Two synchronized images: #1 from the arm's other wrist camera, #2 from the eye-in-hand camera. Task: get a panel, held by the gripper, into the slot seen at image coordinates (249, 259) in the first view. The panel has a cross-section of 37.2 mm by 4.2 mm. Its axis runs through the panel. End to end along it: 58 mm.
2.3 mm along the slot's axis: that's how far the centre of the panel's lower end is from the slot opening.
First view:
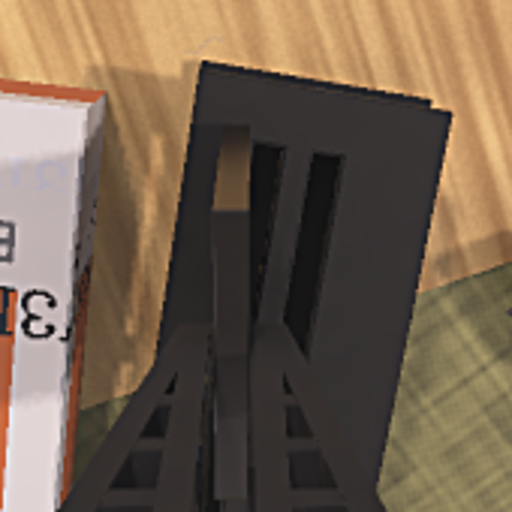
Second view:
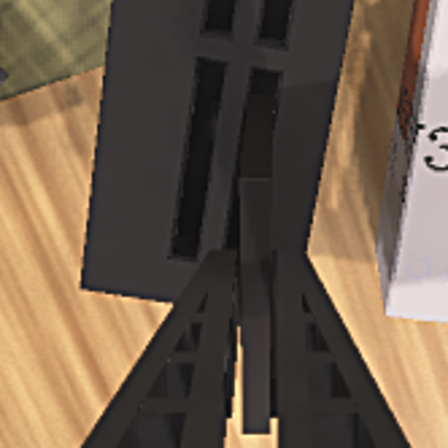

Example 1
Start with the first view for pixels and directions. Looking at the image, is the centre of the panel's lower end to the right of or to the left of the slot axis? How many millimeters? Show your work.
Tip at x=237, y=239, slot at x=249, y=259
Gap along the axis ≈ 2.3 mm
Pushed straight in, it lands at x=237, y=236
Its miss has a component of 12.3 px left
Scale that way ≈ 6.1 px/mm
Offset = 12.3 / 6.1 = 2.0 mm
Final answer: left, 2.0 mm
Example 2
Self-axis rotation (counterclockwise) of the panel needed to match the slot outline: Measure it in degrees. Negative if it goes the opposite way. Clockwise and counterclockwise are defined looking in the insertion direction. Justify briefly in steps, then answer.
Across its tip, its midline runs from x=224, y=239 to x=250, y=239
Matched to the slot, that would run from x=224, y=237 to x=249, y=241
So it's rolled about 9° counterclockwise
Final answer: -9
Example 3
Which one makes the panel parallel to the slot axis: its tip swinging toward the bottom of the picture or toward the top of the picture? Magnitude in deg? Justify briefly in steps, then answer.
Tip at x=237, y=239
50 mm back along its center line: x=232, y=339
If it were straight, that would be at x=240, y=313
The difference has a component of 25.8 px toward the bottom of the picture
At about 7.67 px/mm, that's 25.8 / 7.67 = 3.4 mm
Its rear end leans asin(3.4 / 50) = 4° that way, so its tip points toward the top of the picture
Final answer: down, 4°
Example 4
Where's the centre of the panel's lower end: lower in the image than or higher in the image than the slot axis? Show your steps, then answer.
Tip at x=237, y=239, slot at x=249, y=259
Gap along the axis ≈ 2.3 mm
Pushed straight in, it lands at x=237, y=236
Its miss has a component of 23.0 px toward the top of the picture
Scale that way ≈ 6.0 px/mm
Offset = 23.0 / 6.0 = 3.8 mm
Final answer: higher
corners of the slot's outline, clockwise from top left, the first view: x=254, y=143, x=282, y=148, x=244, y=370, x=217, y=366
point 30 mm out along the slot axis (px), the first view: x=252, y=302
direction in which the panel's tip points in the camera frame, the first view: [-0.01, -0.33, 0.95]
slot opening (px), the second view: x=250, y=172
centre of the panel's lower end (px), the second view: x=261, y=196
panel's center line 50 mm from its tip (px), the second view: x=256, y=291
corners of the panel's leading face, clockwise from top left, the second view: x=248, y=94, x=272, y=94, x=272, y=292, x=250, y=292
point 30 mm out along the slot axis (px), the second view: x=242, y=231
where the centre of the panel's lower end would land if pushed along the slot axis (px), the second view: x=261, y=192
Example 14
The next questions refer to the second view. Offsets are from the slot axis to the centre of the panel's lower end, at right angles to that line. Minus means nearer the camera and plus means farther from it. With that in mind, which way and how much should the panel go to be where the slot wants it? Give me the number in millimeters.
-3.6 mm
